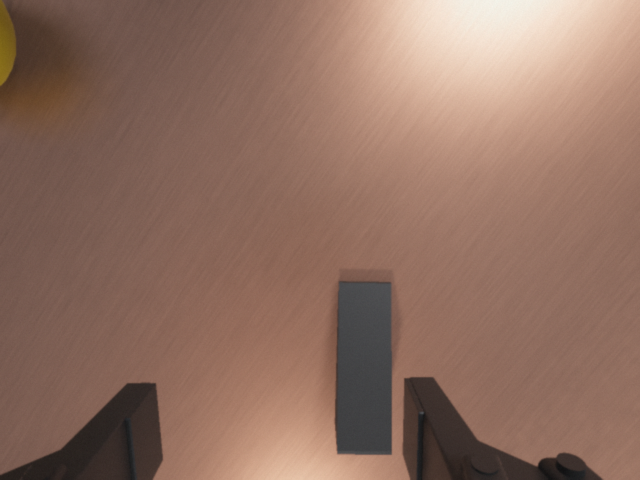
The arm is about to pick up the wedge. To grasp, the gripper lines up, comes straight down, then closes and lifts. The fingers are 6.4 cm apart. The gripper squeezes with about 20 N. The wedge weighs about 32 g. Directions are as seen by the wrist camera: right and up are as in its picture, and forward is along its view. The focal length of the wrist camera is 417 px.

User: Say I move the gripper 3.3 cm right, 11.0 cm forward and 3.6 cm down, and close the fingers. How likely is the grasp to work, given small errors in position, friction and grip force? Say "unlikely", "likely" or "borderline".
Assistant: likely

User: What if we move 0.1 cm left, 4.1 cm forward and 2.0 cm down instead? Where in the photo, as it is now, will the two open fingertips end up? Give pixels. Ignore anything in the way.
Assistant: (201, 429) and (378, 425)
